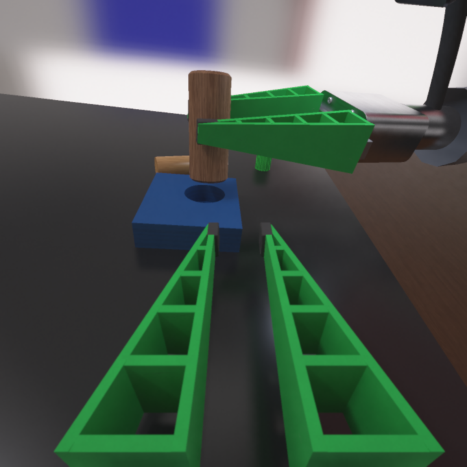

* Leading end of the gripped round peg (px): [208, 179]
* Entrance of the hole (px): [204, 193]
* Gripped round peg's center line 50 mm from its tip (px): [209, 114]
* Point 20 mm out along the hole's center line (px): [205, 171]
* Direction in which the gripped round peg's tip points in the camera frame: [-0.05, 0.91, 0.41]
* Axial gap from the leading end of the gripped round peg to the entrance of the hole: 12.8 mm
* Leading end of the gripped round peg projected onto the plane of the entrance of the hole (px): [208, 193]
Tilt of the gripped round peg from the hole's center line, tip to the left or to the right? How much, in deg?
Right, 2 degrees
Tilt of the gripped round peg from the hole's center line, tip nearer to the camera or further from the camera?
Nearer
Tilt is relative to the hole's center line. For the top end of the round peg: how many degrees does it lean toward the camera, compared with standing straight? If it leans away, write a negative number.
-10°
